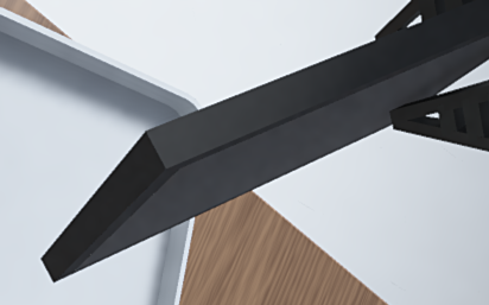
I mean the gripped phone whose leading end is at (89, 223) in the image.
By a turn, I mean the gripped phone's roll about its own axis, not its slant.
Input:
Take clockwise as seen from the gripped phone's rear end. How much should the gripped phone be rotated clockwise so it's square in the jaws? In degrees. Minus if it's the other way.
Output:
-20
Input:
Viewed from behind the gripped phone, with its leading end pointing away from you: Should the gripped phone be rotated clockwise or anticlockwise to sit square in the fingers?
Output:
Anticlockwise
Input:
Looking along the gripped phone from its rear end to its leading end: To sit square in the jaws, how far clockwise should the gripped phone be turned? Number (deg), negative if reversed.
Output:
-20
